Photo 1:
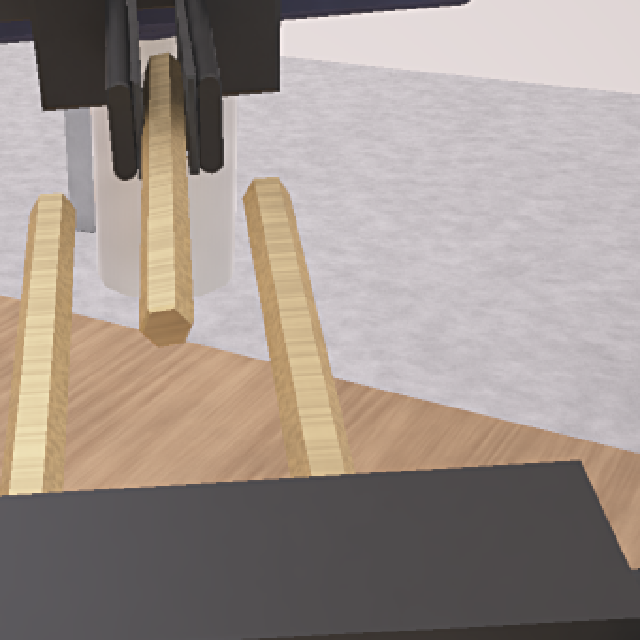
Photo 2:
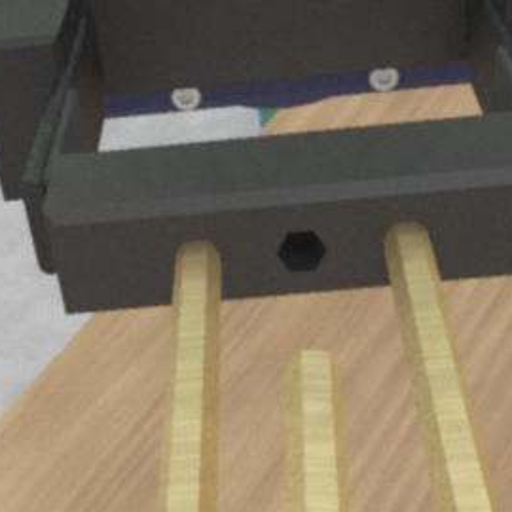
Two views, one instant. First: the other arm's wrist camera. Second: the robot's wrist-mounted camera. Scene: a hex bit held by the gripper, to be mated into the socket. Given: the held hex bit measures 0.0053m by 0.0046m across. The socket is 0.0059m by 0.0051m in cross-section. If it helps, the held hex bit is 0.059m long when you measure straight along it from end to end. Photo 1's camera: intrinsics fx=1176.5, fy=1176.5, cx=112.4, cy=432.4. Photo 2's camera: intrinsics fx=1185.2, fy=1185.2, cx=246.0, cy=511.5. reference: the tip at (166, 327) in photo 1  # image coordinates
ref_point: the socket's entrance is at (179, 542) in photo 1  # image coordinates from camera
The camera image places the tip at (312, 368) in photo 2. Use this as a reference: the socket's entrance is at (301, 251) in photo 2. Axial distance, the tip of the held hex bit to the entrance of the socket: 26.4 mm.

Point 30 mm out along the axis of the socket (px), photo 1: (166, 320)
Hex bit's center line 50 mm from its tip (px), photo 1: (163, 99)
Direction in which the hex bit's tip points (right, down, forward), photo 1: [-0.03, 0.64, -0.77]
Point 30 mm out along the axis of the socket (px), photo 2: (315, 405)
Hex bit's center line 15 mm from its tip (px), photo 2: (316, 466)
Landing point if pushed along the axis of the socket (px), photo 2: (300, 238)
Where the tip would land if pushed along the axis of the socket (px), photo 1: (178, 526)
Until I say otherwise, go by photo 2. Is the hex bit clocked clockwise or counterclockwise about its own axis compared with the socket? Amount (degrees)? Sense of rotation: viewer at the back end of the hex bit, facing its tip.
Clockwise, 9°
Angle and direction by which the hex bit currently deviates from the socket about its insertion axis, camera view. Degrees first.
9° clockwise
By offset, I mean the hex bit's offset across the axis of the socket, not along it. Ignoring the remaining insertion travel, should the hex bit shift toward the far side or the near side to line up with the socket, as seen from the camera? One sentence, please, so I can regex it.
It should shift toward the far side.
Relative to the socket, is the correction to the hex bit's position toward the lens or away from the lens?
Away from the lens
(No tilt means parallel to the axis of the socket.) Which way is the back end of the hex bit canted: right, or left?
It's canted left.
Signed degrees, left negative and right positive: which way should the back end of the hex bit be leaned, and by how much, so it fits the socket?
+2°
